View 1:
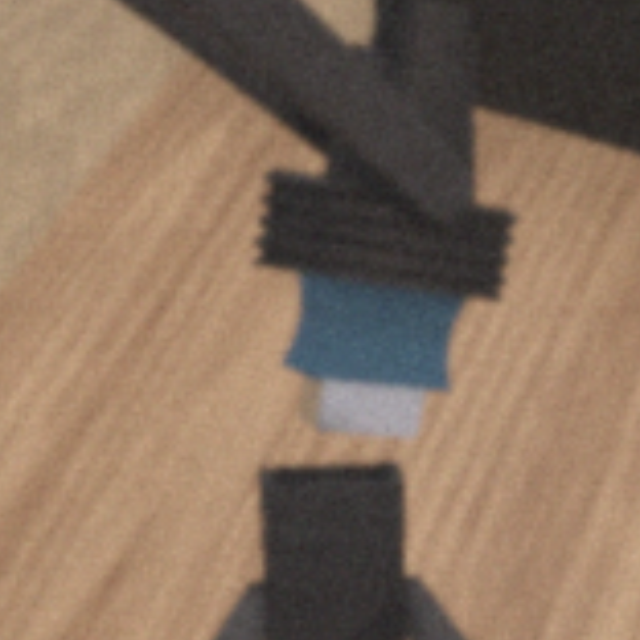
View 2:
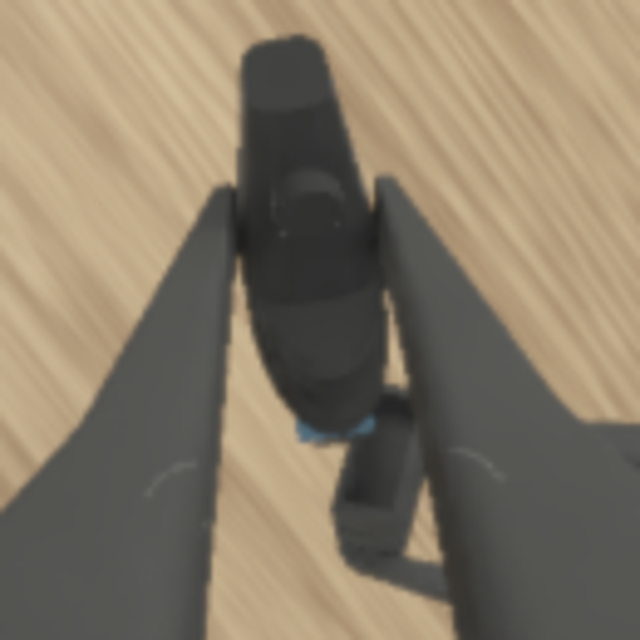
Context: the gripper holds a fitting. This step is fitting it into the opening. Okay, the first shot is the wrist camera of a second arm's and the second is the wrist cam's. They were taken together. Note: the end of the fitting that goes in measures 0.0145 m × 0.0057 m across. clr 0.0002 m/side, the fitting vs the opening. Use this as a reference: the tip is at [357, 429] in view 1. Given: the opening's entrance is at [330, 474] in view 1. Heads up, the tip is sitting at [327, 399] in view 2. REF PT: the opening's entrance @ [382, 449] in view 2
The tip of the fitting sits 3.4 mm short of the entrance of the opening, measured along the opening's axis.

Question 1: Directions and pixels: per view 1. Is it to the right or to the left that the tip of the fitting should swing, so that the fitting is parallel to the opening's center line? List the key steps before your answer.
Tip at [357, 429]
50 mm back along its center line: [422, 41]
If it were straight, that would be at [337, 32]
The difference has a component of 86.2 px to the right
At about 8.34 px/mm, that's 86.2 / 8.34 = 10.3 mm
Its rear end leans asin(10.3 / 50) = 12° that way, so its tip points to the left
Final answer: Right

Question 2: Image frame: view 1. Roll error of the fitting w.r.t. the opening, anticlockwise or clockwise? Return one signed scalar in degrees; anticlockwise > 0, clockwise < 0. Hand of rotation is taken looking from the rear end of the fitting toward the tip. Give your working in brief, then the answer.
Across its tip, its midline runs from [308, 425] to [403, 432]
Matched to the opening, that would run from [303, 420] to [409, 438]
So it's rolled about 24° anticlockwise
Final answer: 24

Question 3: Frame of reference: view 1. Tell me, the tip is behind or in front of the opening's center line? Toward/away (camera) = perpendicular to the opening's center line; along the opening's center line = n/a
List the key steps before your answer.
View 1: tip at [357, 429], opening at [330, 474]
View 2: tip at [327, 399], opening at [382, 449]
Let g be the gap along the axis, d the offset away from view 1's camera, and s the offset to the right in view 1
s ≈ 3.5 mm
In view 1 it looks 5.7 mm out along the axis: 0.95 g + 0.31 d = 5.7
In view 2 it looks -6.3 mm across the axis (right is positive): -0.94 d + 0.34 s = -6.3
Solving: g = 3.4 mm, d = 8.0 mm
Final answer: Behind

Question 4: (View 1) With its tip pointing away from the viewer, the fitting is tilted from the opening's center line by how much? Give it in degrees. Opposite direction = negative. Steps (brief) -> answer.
If it were straight, the fitting would be seen about 74° from end-on
It's seen about 78° from end-on
Its rear end leans 78 - 74 = 4° away from the viewer, so its tip points toward the viewer
Final answer: -4

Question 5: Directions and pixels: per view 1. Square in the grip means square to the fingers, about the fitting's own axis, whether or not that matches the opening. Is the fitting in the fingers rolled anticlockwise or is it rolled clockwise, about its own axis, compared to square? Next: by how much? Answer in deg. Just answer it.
Anticlockwise, 6°

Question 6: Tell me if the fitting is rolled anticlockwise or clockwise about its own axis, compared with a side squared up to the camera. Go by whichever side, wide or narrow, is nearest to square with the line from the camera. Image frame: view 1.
Anticlockwise
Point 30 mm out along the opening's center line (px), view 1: [319, 230]
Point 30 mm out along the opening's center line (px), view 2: [375, 354]
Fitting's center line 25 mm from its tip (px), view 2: [311, 271]
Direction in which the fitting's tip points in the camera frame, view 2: [0.17, 0.67, 0.72]
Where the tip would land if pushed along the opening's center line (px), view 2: [329, 409]
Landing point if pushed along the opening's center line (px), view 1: [357, 454]
